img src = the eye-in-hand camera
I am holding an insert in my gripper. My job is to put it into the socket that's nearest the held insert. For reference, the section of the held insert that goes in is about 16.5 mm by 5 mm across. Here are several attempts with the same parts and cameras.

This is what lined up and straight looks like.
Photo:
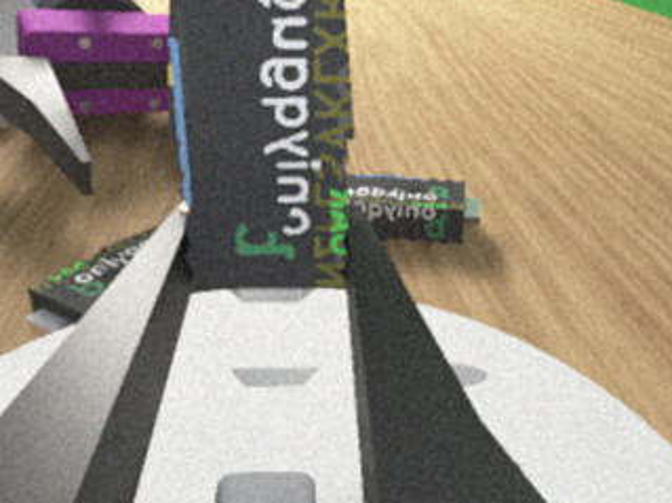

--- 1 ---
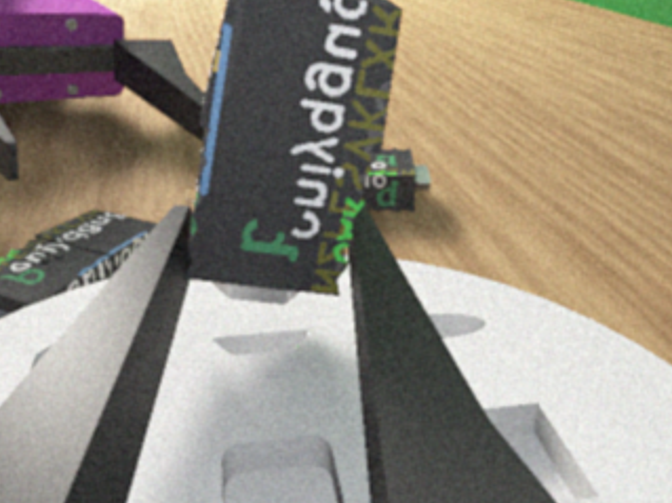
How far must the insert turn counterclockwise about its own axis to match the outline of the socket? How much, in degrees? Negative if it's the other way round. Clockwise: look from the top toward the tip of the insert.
+2
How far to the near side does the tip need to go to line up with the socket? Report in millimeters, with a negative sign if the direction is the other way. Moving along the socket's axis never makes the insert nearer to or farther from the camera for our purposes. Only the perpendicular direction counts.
+6
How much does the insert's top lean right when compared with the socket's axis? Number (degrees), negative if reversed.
+12
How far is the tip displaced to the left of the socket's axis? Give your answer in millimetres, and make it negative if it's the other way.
+1
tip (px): [256, 295]
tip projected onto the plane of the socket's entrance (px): [257, 322]
